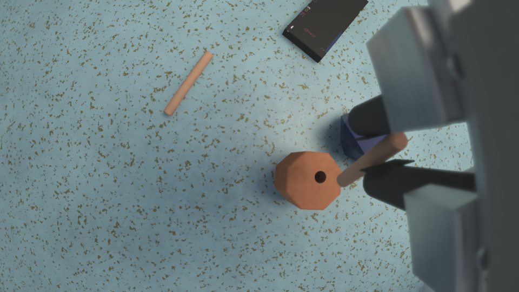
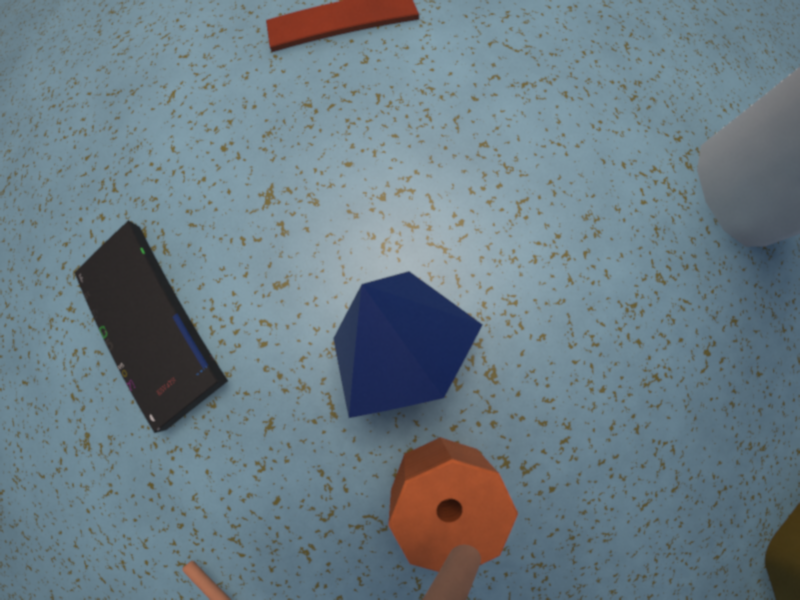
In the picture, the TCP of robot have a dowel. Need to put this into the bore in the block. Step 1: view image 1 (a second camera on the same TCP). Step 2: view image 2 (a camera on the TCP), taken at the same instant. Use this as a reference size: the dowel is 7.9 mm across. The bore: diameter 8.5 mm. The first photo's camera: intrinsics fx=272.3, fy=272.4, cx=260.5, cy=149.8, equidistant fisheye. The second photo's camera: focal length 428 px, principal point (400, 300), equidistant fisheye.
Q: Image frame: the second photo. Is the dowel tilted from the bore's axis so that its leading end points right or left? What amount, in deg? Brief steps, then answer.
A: Leading end at (465, 557)
20 mm back along its center line: (447, 595)
If it were straight, that would be at (479, 597)
The difference has a component of 29.8 px left
At about 5.02 px/mm, that's 29.8 / 5.02 = 5.9 mm
Its rear end leans asin(5.9 / 20) = 17° that way, so its leading end points right
Answer: Right, 17°
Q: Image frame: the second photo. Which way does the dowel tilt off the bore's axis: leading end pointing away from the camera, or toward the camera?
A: Away
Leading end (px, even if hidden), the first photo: (342, 180)
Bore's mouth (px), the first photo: (320, 177)
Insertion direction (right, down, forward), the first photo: [-0.14, 0.04, 0.99]
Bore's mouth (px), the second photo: (449, 510)
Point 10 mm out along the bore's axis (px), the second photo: (453, 521)
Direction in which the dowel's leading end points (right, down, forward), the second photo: [0.32, 0.16, 0.93]
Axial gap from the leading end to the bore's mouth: 35.5 mm
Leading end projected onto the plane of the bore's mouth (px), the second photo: (449, 510)
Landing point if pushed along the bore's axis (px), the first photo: (320, 177)
